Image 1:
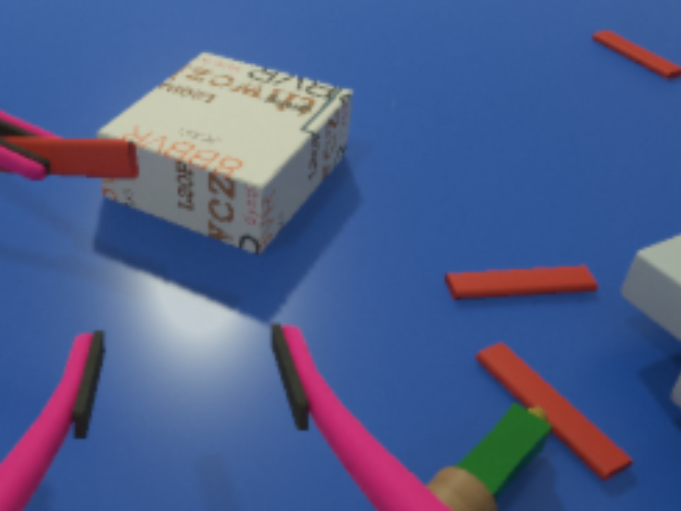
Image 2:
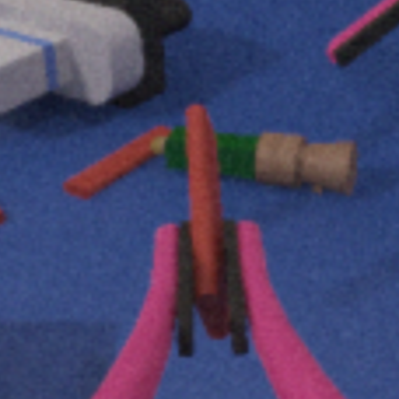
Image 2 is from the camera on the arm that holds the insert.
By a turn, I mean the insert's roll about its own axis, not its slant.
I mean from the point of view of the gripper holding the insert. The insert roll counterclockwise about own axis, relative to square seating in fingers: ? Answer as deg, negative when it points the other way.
13.2
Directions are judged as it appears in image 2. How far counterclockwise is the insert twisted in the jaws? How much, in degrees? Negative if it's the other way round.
13.2
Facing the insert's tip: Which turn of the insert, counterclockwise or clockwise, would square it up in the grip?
counterclockwise
